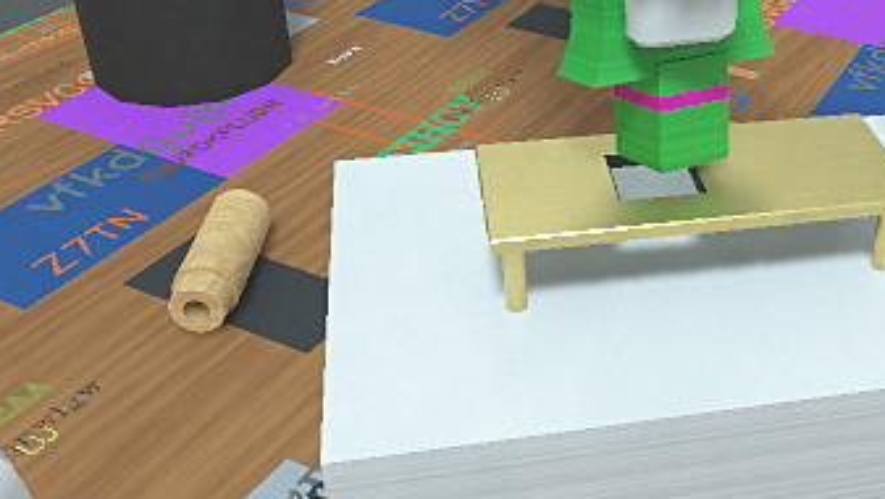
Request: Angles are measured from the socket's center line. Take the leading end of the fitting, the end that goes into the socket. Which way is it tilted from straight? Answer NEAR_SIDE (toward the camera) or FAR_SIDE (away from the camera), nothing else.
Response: NEAR_SIDE
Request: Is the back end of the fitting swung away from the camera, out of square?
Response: Yes
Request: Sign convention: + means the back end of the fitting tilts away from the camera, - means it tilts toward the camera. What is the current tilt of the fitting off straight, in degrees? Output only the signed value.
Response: +13
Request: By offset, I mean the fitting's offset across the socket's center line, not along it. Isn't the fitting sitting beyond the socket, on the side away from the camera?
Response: Yes
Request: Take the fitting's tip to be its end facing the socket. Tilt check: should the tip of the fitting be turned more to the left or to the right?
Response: left
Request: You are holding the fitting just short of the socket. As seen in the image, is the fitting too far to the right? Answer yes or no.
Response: Yes
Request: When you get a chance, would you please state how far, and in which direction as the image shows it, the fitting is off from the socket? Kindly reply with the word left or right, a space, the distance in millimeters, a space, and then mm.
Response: right 4.0 mm
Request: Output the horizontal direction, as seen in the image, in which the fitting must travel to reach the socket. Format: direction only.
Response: left
